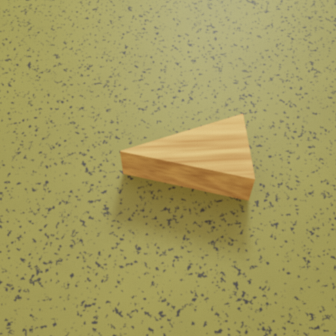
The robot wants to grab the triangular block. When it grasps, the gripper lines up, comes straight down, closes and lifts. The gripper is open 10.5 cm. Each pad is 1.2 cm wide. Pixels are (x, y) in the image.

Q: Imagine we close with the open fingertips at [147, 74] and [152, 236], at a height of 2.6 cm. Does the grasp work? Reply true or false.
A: false
